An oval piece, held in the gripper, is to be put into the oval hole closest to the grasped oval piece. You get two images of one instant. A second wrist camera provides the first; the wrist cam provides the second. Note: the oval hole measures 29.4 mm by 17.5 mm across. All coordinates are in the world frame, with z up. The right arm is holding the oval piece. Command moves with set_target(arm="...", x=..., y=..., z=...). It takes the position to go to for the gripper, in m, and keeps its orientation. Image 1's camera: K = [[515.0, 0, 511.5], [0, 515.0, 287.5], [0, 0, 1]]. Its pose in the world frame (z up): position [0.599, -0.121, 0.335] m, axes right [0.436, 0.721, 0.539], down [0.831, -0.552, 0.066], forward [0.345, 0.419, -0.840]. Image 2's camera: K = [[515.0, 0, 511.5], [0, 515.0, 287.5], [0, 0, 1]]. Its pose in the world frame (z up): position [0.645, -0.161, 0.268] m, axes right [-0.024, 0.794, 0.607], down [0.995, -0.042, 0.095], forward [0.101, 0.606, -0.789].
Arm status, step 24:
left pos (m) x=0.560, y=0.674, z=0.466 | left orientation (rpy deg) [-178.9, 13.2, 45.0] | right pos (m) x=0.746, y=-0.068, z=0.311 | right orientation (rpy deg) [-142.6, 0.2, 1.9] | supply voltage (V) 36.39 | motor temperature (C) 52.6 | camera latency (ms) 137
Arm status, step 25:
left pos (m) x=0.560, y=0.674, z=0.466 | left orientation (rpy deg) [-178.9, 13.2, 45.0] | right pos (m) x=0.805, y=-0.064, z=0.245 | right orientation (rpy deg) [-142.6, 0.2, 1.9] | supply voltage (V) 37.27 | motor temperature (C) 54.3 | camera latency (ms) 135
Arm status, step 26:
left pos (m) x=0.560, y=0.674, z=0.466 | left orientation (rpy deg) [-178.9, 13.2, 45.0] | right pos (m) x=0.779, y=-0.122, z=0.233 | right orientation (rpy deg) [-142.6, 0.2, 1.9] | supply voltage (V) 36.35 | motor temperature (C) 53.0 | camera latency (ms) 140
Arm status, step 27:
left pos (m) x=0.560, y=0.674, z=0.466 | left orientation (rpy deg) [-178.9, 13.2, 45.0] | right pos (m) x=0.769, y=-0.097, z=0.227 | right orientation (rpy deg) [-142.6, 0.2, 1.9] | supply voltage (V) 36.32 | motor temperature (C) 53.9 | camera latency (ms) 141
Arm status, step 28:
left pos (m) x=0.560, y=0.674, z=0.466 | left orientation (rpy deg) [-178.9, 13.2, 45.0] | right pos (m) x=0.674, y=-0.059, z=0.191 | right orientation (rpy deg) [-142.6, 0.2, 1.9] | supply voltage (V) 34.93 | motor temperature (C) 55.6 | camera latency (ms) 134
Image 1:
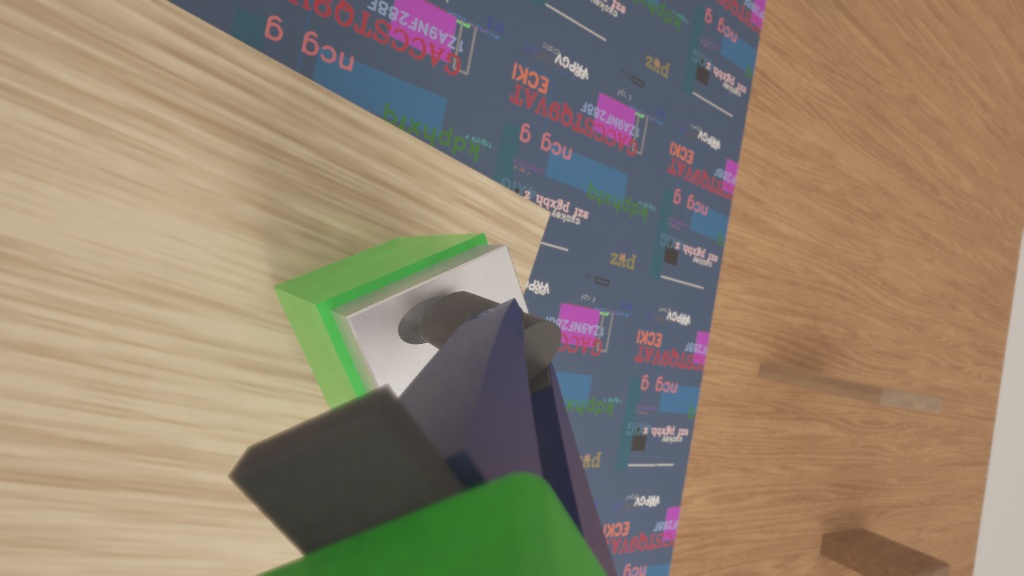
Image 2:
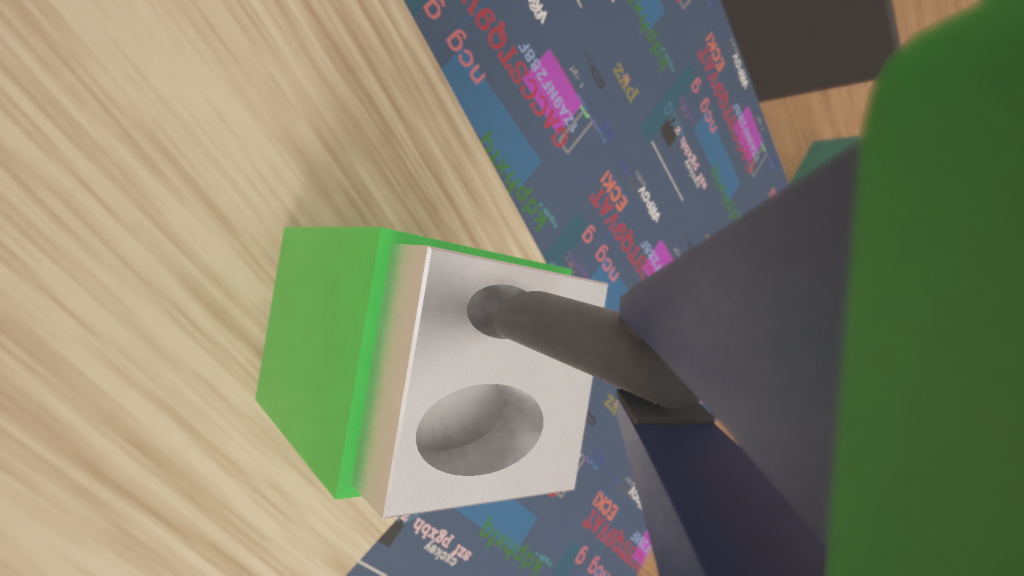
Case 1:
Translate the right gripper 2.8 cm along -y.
set_target(arm="right", x=0.674, y=-0.087, z=0.191)
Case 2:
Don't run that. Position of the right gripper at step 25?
x=0.805, y=-0.064, z=0.245
